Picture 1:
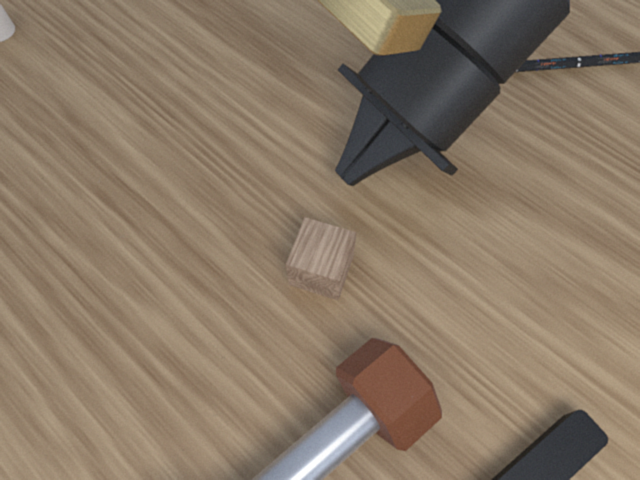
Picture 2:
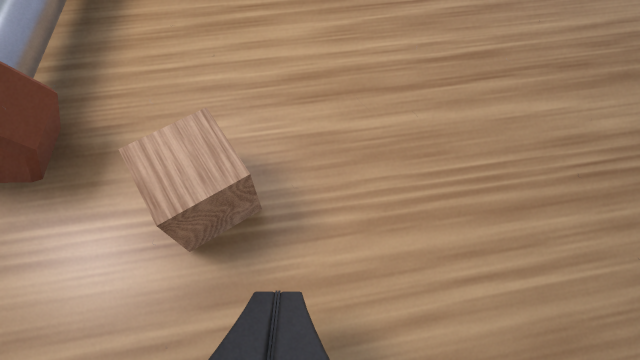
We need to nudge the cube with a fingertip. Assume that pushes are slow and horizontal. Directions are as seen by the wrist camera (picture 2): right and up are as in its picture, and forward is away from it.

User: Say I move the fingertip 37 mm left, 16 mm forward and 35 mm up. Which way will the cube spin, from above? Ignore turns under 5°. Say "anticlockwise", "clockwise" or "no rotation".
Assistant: clockwise

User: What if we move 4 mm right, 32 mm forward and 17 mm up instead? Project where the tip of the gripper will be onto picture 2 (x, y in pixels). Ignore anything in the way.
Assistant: (296, 231)
